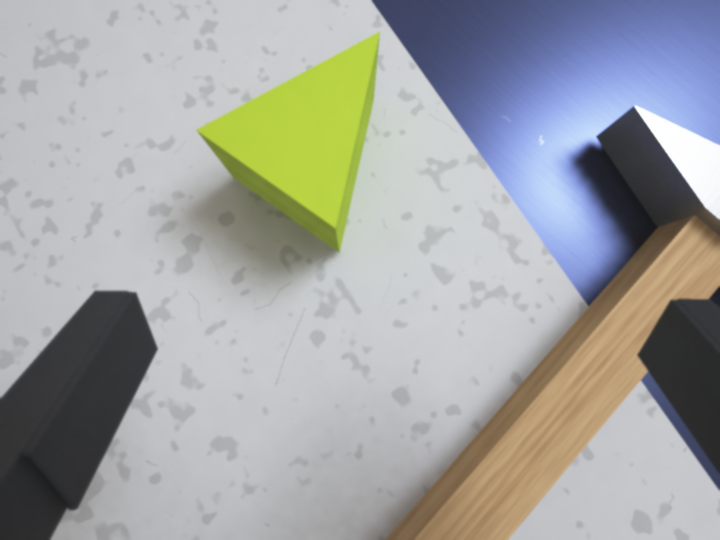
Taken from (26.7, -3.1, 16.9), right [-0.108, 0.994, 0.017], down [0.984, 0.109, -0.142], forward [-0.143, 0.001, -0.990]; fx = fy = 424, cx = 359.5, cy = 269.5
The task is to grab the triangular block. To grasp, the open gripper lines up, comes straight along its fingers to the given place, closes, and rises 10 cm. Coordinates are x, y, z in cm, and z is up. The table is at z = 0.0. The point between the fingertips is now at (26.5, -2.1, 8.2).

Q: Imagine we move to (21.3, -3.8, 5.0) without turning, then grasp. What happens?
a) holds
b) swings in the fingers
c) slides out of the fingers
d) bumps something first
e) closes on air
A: e

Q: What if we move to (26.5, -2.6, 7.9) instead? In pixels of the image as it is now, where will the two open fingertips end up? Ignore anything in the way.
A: (131, 319) and (618, 325)

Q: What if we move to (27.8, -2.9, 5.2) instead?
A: (164, 369) and (544, 374)

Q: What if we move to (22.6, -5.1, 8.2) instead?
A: (42, 125) and (517, 135)

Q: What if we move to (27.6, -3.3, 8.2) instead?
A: (80, 370) and (594, 376)

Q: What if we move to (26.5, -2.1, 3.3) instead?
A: (222, 324) and (544, 329)
